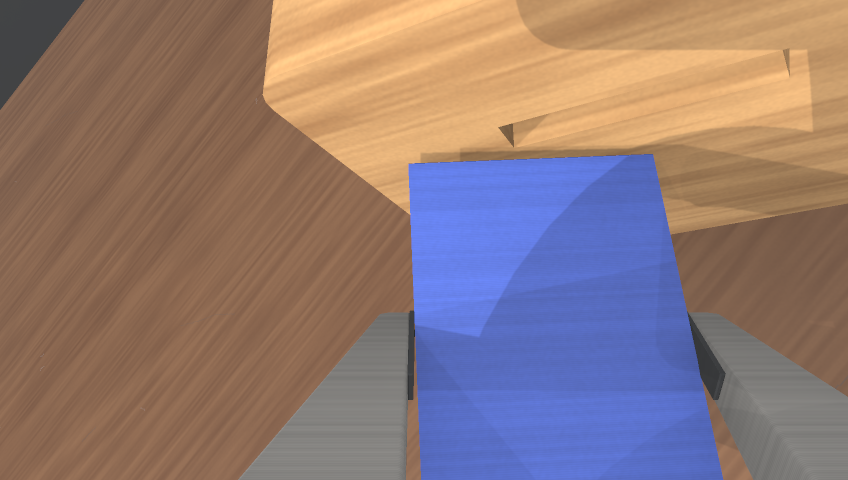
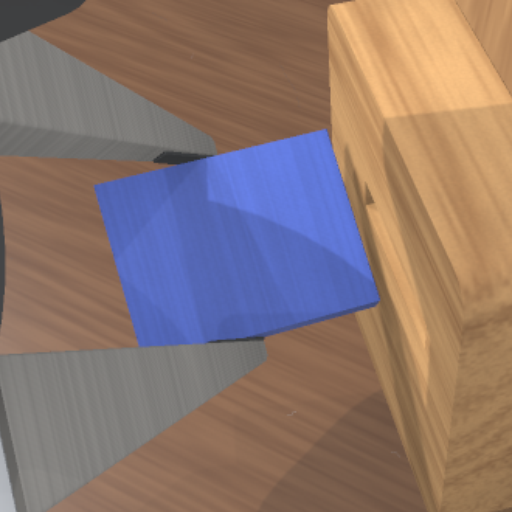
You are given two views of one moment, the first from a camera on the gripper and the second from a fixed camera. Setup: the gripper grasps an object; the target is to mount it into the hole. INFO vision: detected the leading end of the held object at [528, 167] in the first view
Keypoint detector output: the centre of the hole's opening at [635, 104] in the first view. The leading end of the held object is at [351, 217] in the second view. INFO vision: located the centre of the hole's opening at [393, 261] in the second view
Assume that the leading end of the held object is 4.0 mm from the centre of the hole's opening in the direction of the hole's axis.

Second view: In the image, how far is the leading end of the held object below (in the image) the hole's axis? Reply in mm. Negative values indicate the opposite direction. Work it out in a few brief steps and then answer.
Leading end at [351, 217], hole at [393, 261]
Gap along the axis ≈ 4.0 mm
Pushed straight in, it lands at [368, 214]
Its miss has a component of 51.4 px up in the image
Scale that way ≈ 4.45 px/mm
Offset = 51.4 / 4.45 = 11.6 mm
Answer: -11.6
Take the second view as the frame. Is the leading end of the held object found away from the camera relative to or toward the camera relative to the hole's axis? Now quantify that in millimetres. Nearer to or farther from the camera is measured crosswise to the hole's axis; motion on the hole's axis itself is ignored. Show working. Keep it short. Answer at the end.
The second view: leading end at [351, 217], hole at [393, 261]
The first view: leading end at [528, 167], hole at [635, 104]
Let g be the gap along the axis, d the offset away from the second view's camera, and s the offset downward in the second view
s ≈ -11.6 mm
In the second view it looks 7.4 mm out along the axis: 0.98 g + 0.21 d + 0.01 s = 7.4
In the first view it looks -19.2 mm across the axis (right is positive): -0.58 d + 0.82 s = -19.2
Solving: g = 4.1 mm, d = 16.7 mm
Answer: away, 16.7 mm
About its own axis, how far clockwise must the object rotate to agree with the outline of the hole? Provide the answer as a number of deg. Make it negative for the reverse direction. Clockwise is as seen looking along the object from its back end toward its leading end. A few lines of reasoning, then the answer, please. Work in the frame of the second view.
Across its leading end, its midline runs from [325, 134] to [378, 303]
Matched to the hole, that would run from [323, 159] to [382, 282]
So it's rolled about 28° clockwise
Answer: -28
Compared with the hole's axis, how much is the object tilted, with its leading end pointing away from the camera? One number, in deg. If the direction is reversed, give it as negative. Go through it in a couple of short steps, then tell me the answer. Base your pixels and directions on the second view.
If it were straight, the object would be seen about 80° from end-on
It's seen about 78° from end-on
Its back end leans 80 - 78 = 2° toward the camera, so its leading end points away from the camera
Answer: 2
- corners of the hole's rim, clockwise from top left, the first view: [497, 127], [789, 48], [789, 78], [514, 148]
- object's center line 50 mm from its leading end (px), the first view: [565, 463]
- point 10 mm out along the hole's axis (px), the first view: [643, 158]
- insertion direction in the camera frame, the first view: [0.00, -0.92, 0.38]
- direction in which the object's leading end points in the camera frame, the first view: [-0.04, -0.91, 0.40]
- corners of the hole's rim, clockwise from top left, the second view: [365, 180], [426, 325], [424, 349], [365, 205]
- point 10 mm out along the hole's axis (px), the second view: [349, 271]
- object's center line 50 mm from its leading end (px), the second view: [141, 272]
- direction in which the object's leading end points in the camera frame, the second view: [0.95, -0.27, 0.16]
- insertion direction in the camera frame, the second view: [0.96, -0.23, 0.14]
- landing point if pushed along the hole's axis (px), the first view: [526, 147]
